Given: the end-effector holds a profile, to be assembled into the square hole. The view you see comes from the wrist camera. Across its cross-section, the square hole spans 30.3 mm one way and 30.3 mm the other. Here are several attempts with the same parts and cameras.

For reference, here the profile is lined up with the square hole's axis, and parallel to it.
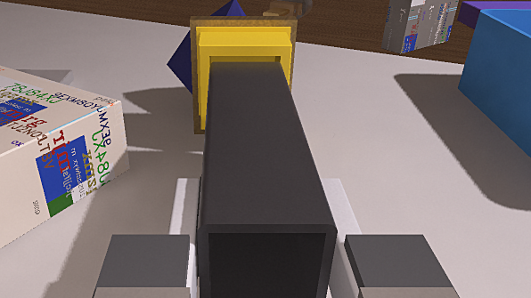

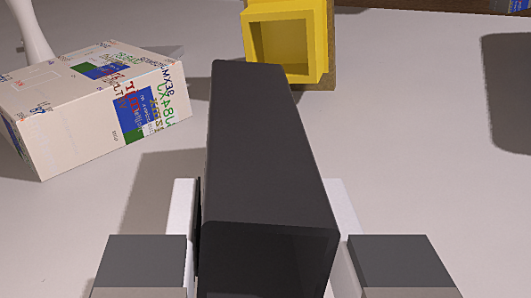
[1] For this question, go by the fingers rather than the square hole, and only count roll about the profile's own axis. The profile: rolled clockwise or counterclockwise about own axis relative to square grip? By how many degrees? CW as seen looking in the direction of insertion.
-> clockwise, 5 degrees
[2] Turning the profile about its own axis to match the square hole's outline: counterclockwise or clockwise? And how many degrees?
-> counterclockwise, 14 degrees
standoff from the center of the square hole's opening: 61.1 mm

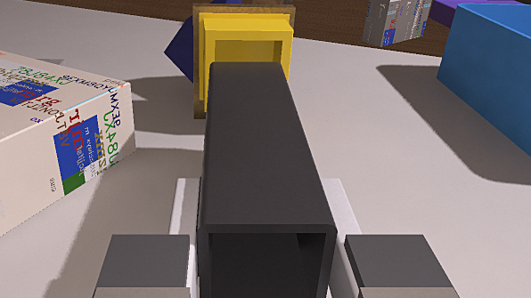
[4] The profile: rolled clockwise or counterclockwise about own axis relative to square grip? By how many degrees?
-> 0 degrees
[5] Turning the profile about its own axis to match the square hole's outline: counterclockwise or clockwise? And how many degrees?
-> clockwise, 1 degree
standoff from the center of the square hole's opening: 19.4 mm

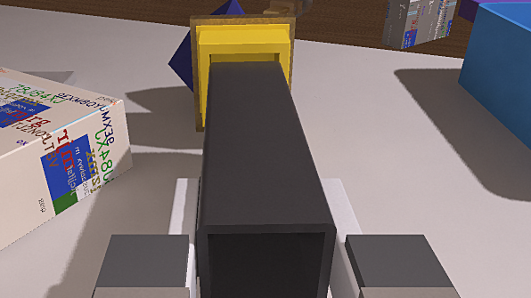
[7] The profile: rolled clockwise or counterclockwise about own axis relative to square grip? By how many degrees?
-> counterclockwise, 1 degree
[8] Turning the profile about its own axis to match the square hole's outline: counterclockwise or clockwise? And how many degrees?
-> 0 degrees
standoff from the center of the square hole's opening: 10.6 mm

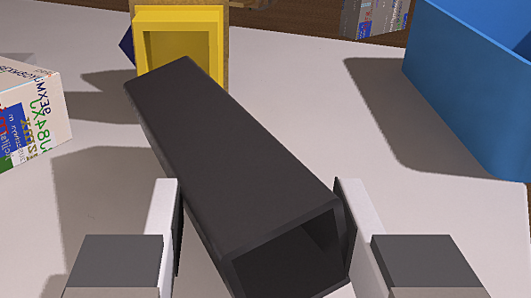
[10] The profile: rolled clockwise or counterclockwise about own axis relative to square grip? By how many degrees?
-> counterclockwise, 17 degrees
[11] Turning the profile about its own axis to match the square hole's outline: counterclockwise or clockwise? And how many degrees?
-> clockwise, 17 degrees
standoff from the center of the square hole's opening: 33.2 mm
